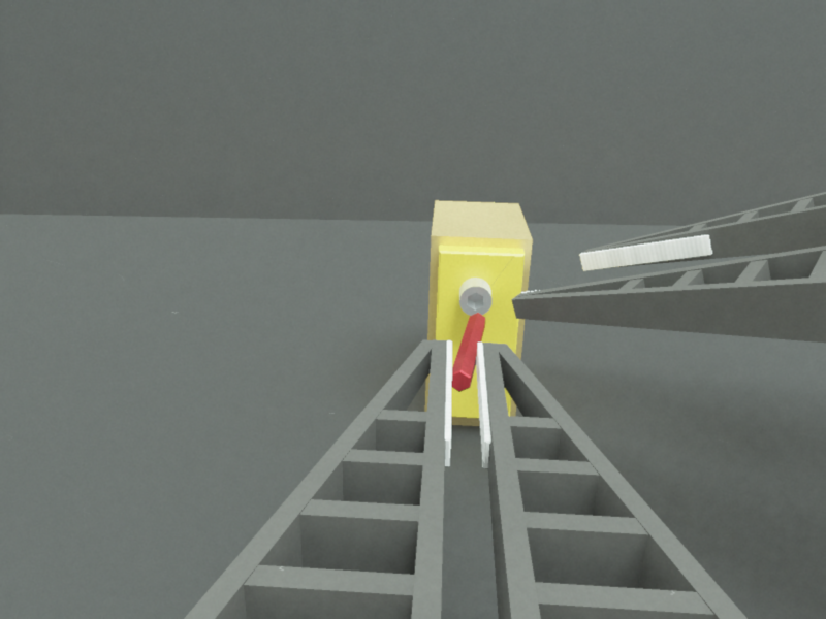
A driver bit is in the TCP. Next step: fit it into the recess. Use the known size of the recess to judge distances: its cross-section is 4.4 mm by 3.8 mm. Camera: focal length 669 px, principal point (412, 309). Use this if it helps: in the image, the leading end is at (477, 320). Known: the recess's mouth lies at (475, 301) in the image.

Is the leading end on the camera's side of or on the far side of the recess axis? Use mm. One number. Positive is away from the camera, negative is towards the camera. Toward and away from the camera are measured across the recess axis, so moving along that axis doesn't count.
-1
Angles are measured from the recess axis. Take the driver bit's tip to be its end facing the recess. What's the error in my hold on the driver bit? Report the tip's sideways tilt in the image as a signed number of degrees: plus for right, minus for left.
6°
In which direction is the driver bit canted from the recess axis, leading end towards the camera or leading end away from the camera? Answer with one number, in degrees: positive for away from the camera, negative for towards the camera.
6
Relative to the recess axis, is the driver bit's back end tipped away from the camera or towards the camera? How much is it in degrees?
6° towards
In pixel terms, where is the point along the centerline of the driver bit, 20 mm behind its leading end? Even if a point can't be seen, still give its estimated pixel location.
(468, 353)
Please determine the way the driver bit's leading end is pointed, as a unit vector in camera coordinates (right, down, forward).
[0.18, -0.28, 0.94]
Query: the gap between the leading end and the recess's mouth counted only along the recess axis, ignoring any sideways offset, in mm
13
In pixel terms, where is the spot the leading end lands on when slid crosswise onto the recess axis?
(477, 324)
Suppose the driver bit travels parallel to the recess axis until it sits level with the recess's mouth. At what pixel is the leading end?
(475, 298)
